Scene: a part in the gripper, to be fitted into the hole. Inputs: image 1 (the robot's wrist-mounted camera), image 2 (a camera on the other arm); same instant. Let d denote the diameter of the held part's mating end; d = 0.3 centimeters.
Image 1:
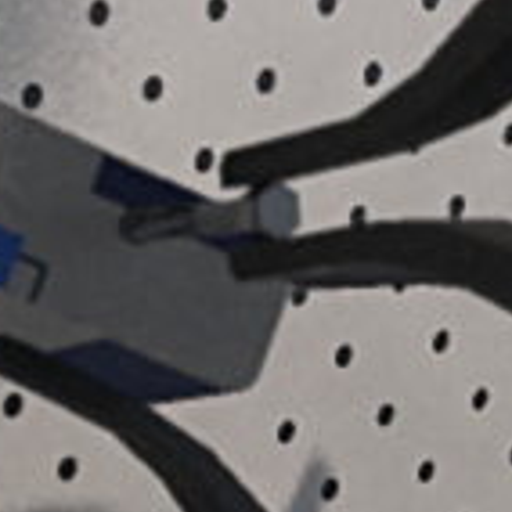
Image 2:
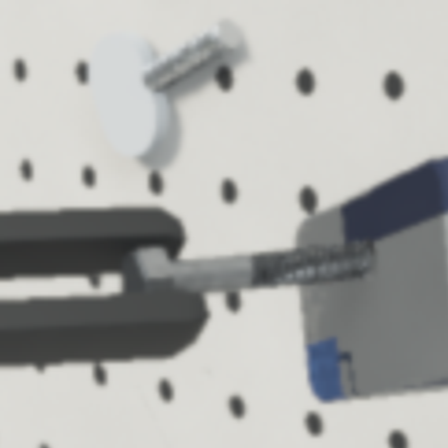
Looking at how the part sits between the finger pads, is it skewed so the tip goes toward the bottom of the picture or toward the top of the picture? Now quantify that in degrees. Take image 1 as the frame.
up, 4 degrees
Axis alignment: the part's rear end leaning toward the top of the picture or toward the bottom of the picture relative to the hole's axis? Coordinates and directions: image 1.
down
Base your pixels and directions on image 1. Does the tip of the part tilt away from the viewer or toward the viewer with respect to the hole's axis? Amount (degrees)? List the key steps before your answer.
If it were straight, the part would be seen about 27° from end-on
It's seen about 34° from end-on
Its rear end leans 34 - 27 = 7° away from the viewer, so its tip points toward the viewer
Answer: toward, 7 degrees
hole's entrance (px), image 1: (135, 227)
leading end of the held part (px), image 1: (137, 226)
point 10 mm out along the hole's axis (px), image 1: (186, 209)
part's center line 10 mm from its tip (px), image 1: (205, 219)
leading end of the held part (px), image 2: (363, 260)
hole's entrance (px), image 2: (369, 259)
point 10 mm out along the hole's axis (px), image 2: (245, 271)
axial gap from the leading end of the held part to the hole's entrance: 0.5 mm
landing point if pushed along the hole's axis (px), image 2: (369, 260)
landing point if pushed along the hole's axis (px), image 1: (135, 227)
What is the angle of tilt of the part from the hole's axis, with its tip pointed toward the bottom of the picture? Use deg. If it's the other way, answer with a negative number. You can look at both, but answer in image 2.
0
